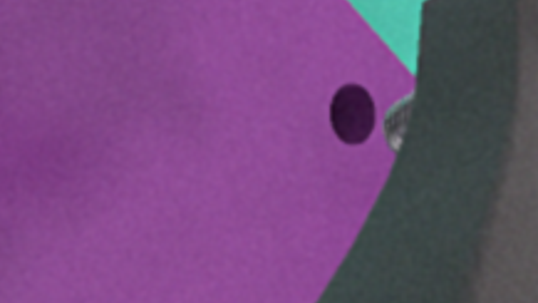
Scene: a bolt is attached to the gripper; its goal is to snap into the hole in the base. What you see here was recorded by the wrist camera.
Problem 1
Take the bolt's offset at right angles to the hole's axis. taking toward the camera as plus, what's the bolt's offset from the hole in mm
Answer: +17 mm
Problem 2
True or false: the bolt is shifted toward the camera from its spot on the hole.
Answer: True
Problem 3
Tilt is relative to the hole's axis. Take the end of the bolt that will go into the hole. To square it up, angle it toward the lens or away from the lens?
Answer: Toward the lens
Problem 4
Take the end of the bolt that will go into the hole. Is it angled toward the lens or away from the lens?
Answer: Away from the lens
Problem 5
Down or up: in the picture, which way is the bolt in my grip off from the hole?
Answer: down
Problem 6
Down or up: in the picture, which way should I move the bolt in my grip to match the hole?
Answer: up
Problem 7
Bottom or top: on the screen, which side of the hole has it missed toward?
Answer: bottom
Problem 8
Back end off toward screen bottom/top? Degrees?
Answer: Toward screen top, 13°
